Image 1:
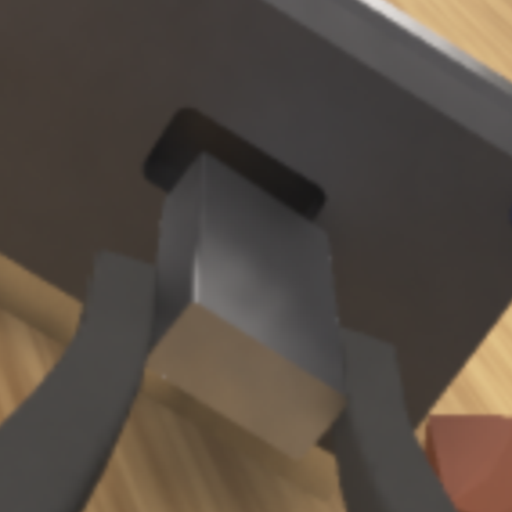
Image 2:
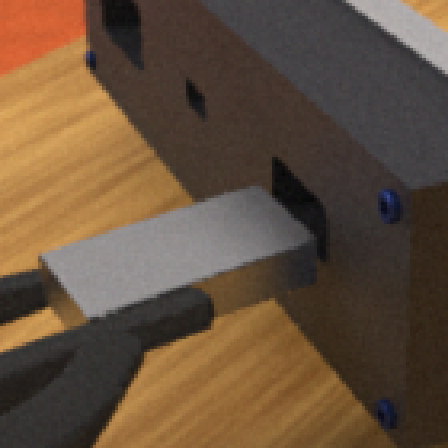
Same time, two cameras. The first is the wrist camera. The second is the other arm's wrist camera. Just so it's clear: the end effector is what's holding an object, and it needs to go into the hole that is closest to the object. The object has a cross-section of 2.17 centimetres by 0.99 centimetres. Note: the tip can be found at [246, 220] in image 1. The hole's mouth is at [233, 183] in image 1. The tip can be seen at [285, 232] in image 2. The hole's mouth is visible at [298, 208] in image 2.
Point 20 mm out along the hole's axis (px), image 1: [218, 234]
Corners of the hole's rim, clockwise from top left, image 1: [182, 100], [332, 193], [283, 264], [136, 173]
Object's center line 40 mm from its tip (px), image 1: [246, 364]
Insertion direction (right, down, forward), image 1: [0.09, -0.30, 0.95]
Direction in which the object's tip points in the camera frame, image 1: [0.00, -0.36, 0.93]
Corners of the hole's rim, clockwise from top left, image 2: [271, 151], [327, 207], [327, 269], [273, 209]
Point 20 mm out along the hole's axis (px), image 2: [197, 233]
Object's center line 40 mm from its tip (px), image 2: [85, 300]
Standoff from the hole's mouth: 4.4 mm
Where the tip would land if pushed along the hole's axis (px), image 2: [307, 227]
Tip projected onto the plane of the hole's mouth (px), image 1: [248, 209]

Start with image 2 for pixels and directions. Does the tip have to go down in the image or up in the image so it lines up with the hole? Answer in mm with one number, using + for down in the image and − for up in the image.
-3.7

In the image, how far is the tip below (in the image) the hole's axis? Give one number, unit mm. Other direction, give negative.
3.7

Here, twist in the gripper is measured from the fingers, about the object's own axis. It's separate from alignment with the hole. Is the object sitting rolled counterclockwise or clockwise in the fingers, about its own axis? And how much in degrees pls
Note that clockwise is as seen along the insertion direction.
Clockwise, 16°

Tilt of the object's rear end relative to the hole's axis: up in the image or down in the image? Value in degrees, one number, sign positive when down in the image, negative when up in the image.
4

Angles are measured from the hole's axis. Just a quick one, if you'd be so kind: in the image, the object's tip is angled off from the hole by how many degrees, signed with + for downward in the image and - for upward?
-4°

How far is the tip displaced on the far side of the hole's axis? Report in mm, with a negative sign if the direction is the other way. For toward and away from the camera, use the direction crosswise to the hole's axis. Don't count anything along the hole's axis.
-2.1

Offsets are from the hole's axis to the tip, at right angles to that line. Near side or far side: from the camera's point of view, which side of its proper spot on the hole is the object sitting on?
Near side

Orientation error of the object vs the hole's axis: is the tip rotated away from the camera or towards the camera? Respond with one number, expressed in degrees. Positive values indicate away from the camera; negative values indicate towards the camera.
5

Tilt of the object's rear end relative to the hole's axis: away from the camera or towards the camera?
Towards

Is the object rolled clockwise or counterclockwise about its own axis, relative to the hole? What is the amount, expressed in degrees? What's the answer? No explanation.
Clockwise, 4°

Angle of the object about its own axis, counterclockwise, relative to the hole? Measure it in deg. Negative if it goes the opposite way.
-4
